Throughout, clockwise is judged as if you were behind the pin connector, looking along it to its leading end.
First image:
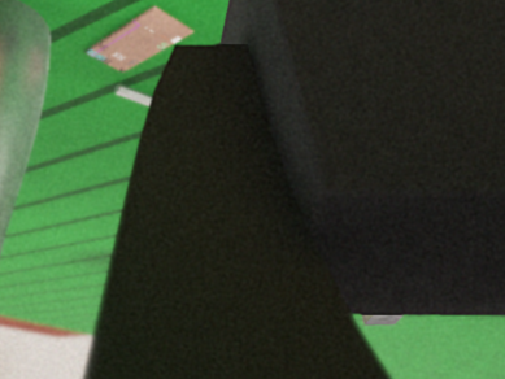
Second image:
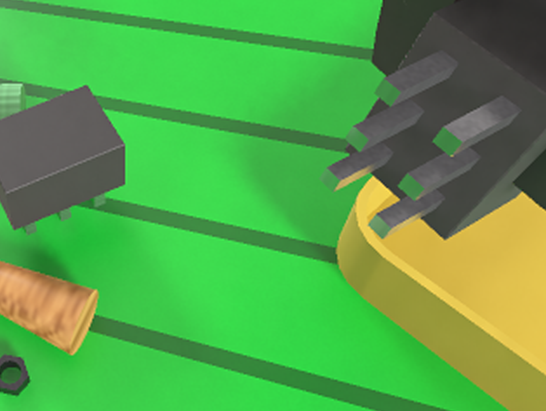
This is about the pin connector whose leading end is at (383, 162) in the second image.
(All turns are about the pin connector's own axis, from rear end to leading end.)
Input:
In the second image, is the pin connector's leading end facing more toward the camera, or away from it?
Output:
toward
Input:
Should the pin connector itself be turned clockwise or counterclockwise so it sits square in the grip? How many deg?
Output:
2° counterclockwise
